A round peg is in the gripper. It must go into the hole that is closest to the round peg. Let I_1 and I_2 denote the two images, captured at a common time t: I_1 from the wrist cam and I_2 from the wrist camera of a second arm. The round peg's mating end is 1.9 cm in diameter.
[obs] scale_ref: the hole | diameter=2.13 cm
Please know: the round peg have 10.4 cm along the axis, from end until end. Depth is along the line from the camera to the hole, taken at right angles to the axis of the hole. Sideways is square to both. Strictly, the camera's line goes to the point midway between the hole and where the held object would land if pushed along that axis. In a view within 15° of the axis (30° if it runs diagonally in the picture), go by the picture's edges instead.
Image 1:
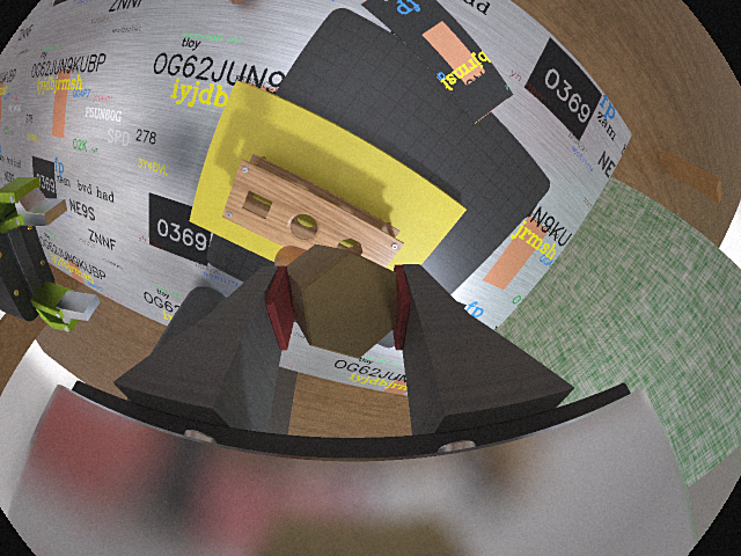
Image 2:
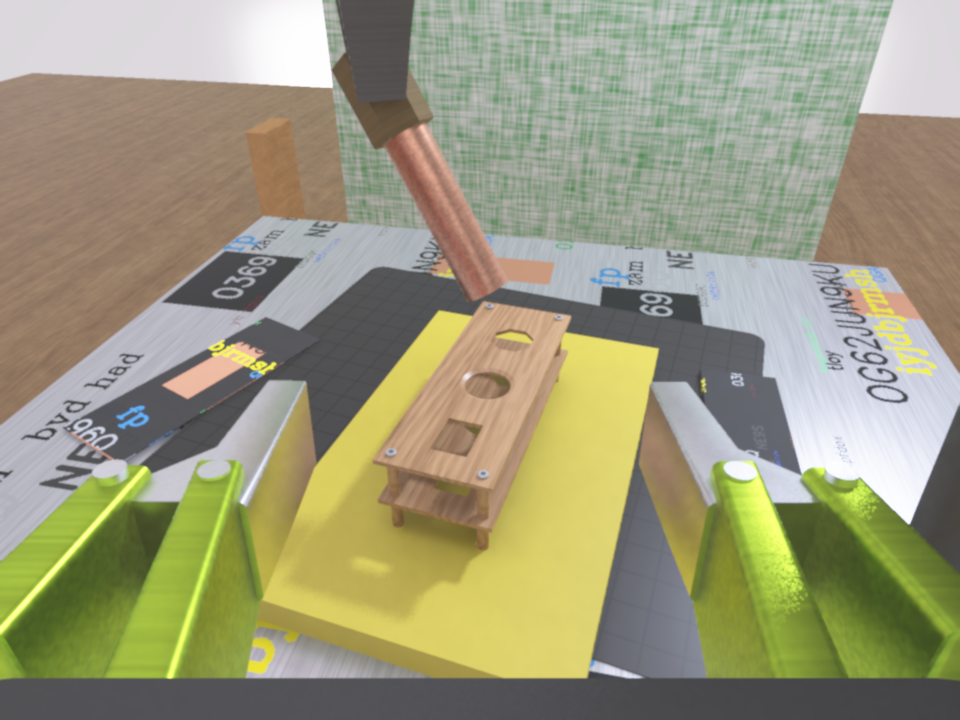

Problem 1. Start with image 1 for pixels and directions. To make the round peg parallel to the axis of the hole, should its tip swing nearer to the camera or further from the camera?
nearer
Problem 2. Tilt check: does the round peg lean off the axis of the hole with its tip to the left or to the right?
left
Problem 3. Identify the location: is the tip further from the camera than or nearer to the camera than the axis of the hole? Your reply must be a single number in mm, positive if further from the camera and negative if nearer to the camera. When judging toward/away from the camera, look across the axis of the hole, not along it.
-0.2
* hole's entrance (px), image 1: (303, 227)
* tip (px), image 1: (290, 261)
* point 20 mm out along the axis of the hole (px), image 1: (298, 239)
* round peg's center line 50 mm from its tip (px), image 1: (307, 273)
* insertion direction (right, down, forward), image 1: [-0.01, -0.59, 0.81]
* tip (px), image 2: (487, 290)
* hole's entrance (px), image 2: (487, 383)
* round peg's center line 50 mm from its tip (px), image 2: (429, 181)
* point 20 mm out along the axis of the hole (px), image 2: (487, 346)
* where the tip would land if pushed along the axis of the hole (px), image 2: (487, 383)
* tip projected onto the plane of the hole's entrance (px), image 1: (303, 227)
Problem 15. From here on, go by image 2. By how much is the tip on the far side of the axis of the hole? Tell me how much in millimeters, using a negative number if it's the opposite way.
+0.1
